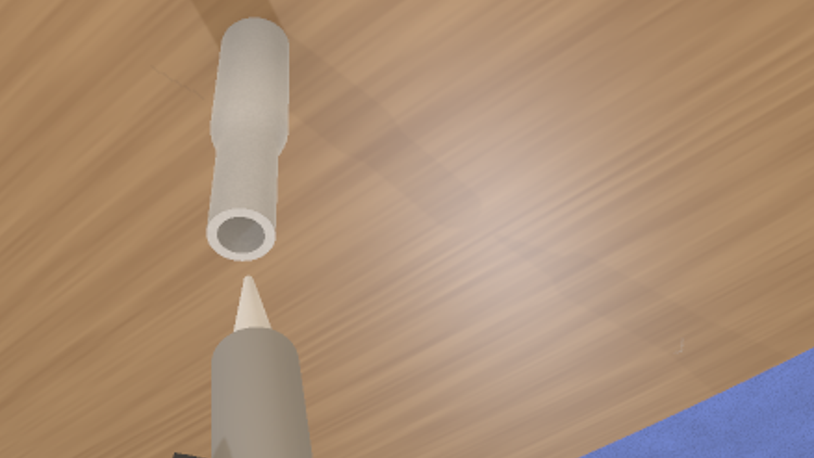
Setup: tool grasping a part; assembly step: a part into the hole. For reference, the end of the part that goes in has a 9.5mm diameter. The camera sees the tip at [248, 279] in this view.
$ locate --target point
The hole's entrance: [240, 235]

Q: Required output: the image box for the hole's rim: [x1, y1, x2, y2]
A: [216, 216, 264, 253]

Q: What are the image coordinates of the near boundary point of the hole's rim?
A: [242, 216]

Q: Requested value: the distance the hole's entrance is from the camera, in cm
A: 19.8 cm

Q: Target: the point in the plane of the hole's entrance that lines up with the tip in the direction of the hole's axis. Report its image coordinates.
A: [251, 234]

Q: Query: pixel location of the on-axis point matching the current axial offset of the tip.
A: [237, 280]

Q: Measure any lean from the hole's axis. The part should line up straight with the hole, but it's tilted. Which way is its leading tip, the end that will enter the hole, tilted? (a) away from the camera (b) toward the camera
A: a

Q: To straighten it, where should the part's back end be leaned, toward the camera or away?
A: It should be leaned away from the camera.

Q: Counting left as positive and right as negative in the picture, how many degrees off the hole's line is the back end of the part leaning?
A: -4.1°
